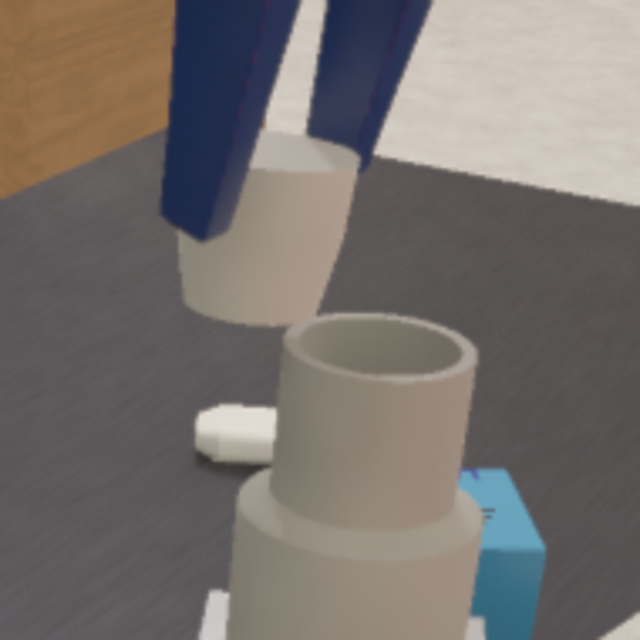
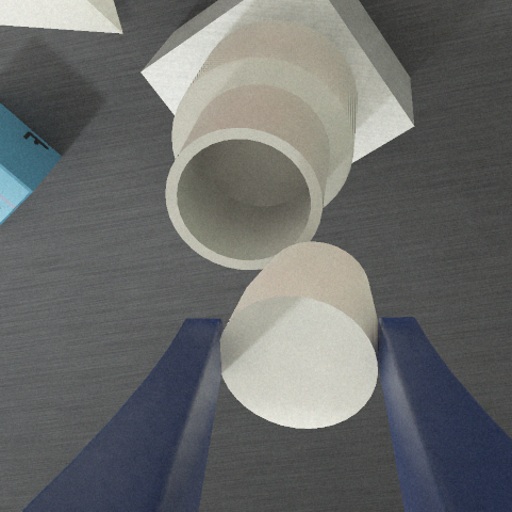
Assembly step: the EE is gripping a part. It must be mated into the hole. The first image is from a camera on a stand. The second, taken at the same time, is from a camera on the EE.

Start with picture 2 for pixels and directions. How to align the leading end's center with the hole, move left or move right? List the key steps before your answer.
Leading end at [316, 288], hole at [243, 201]
Gap along the axis ≈ 5.7 mm
Pushed straight in, it lands at [318, 273]
Its miss has a component of 88.6 px right
Scale that way ≈ 5.15 px/mm
Offset = 88.6 / 5.15 = 17.2 mm
Answer: left
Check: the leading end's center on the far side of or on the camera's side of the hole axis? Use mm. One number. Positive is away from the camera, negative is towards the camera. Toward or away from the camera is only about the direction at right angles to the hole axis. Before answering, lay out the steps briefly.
Picture 2: leading end at [316, 288], hole at [243, 201]
Picture 1: leading end at [249, 305], hole at [380, 345]
Let g be the gap along the axis, d the offset away from picture 2's camera, and s the offset to the right in picture 2
s ≈ 17.2 mm
In picture 2 it looks 11.5 mm out along the axis: 0.47 g + 0.88 d - 0.1 s = 11.5
In picture 1 it looks 4.2 mm out along the axis: 0.94 g + 0.24 d - 0.23 s = 4.2
Solving: g = 5.6 mm, d = 12.0 mm
Answer: 12.0
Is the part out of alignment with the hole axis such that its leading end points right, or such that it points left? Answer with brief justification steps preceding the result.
Leading end at [316, 288]
20 mm back along its center line: [300, 351]
If it were straight, that would be at [307, 352]
The difference has a component of 7.6 px left
At about 5.86 px/mm, that's 7.6 / 5.86 = 1.3 mm
Its back end leans asin(1.3 / 20) = 4° that way, so its leading end points right
Answer: right
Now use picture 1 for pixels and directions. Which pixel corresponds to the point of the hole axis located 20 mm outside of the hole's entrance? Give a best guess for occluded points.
[395, 219]
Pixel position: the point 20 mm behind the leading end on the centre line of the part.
[266, 174]
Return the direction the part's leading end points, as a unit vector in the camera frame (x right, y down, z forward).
[-0.09, 0.86, 0.50]
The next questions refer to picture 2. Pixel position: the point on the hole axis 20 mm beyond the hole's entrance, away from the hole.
[226, 254]
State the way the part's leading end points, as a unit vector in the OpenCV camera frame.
[0.15, -0.43, 0.89]
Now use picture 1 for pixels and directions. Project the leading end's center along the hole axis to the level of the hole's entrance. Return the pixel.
[246, 340]
